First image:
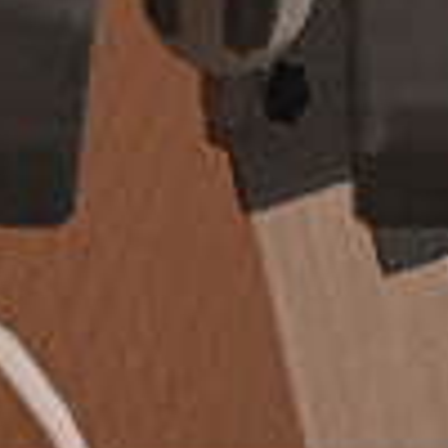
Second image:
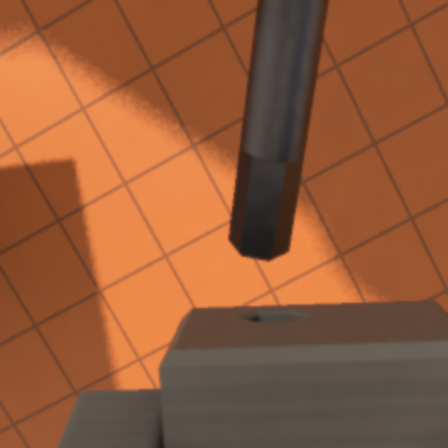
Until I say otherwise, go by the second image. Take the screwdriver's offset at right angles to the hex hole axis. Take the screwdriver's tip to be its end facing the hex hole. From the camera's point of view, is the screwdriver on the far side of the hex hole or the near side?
The far side

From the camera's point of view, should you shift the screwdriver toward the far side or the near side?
The near side

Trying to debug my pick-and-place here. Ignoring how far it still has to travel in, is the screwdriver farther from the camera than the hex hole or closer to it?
Farther

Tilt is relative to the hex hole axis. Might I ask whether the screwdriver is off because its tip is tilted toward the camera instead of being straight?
No

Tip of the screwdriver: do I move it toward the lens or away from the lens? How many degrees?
Toward the lens, 20°

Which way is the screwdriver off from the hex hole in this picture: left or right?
left

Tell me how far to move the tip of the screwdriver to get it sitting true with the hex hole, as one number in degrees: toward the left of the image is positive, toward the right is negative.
-10°

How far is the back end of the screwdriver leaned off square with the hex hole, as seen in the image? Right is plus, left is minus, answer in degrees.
10°

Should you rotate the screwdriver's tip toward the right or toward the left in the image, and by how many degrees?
Toward the right, 10°

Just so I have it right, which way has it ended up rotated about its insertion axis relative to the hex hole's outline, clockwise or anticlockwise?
Clockwise

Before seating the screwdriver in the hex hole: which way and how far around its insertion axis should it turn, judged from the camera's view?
counterclockwise 5°

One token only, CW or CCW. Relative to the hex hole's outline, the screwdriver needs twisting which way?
CCW
